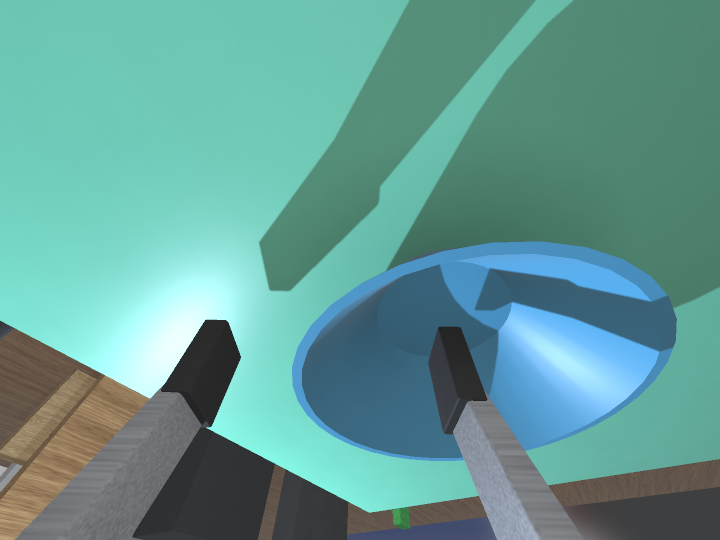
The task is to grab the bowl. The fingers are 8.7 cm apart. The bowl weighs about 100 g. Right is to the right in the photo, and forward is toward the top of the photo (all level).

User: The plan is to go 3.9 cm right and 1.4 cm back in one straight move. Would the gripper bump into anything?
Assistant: Yes.
